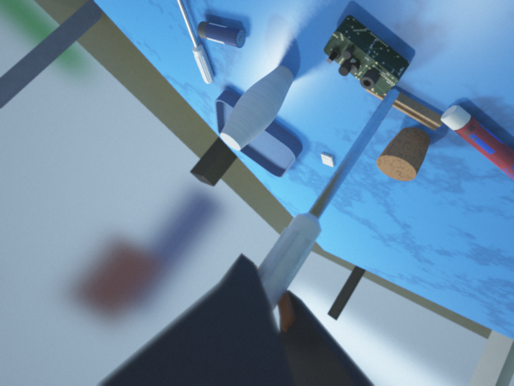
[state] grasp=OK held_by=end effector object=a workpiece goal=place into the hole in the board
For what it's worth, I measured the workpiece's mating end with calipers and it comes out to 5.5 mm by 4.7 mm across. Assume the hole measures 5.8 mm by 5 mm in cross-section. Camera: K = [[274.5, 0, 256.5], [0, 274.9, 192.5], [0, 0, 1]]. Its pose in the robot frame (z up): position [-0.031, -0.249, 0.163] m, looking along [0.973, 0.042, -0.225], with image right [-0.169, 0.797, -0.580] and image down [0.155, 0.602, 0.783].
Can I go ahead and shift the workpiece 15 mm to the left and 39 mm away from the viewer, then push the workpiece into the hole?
Yes. It's already straight, so go ahead.

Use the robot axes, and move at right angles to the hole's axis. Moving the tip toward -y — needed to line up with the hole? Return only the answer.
yes

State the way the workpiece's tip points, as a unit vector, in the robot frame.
[0.03, 0.00, -1.00]

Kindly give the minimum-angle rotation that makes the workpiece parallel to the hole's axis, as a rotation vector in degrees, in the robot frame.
[0, 2, 0]

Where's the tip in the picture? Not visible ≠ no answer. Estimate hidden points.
(394, 92)

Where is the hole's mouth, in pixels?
(366, 83)

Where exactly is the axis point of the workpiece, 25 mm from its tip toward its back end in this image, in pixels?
(369, 129)

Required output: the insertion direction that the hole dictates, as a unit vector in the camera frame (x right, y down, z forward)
[0.58, -0.78, 0.23]

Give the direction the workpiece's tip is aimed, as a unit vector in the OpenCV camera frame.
[0.58, -0.78, 0.25]

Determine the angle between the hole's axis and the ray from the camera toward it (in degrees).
48

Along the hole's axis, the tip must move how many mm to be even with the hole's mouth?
32 mm

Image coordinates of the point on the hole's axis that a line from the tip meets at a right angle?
(341, 118)

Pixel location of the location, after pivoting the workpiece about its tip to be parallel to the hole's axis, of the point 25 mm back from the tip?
(369, 130)

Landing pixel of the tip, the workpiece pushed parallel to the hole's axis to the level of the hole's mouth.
(423, 48)

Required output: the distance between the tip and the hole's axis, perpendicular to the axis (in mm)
42
